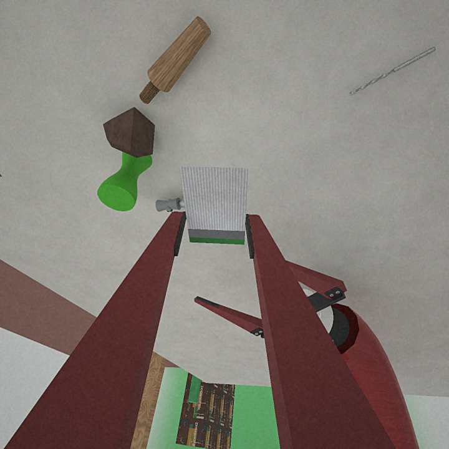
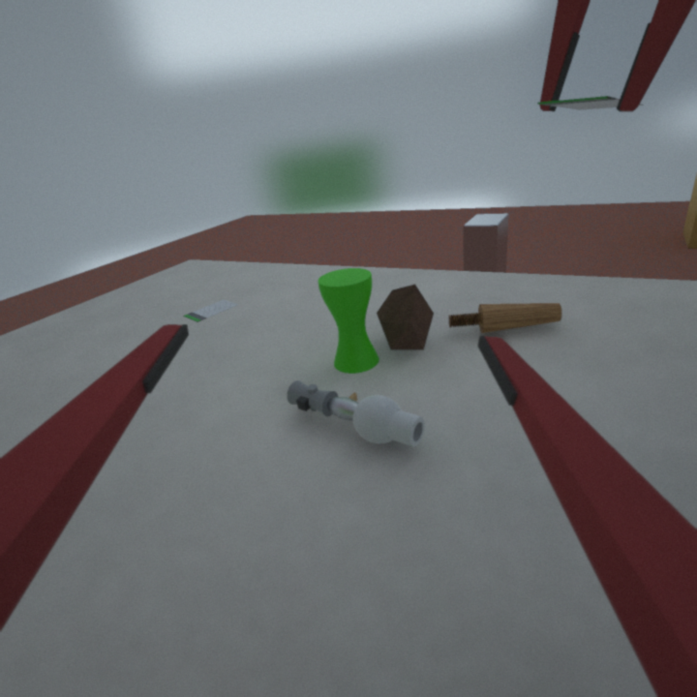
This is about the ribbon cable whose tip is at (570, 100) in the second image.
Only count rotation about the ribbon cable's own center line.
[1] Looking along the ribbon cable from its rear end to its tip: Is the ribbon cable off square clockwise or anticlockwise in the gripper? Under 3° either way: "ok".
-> clockwise
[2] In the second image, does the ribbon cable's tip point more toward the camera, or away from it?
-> toward
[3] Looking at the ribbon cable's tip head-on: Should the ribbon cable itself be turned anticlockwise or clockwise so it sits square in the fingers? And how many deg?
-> clockwise, 4°
